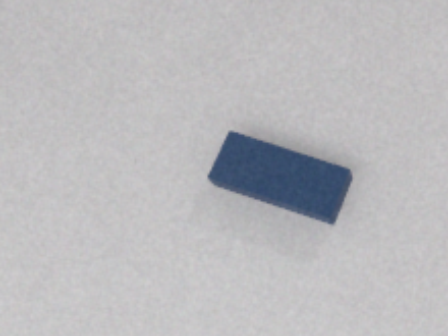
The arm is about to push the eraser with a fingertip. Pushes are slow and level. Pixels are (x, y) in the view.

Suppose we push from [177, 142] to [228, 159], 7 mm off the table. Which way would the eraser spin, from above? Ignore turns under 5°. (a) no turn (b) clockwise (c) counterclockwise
a
